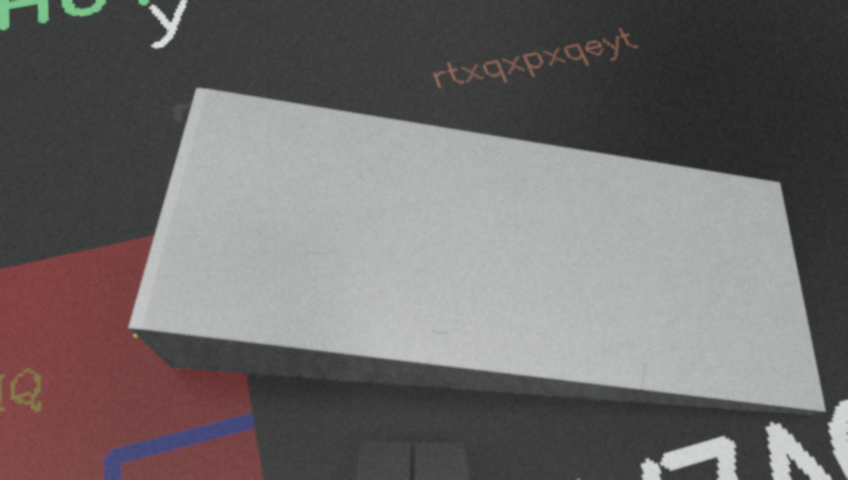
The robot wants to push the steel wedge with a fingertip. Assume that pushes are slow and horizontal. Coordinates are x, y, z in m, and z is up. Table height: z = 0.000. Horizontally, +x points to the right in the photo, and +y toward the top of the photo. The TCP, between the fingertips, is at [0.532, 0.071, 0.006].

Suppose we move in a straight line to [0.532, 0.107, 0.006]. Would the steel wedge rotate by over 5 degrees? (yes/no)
no

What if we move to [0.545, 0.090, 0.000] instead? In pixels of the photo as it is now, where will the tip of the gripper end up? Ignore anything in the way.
[484, 367]
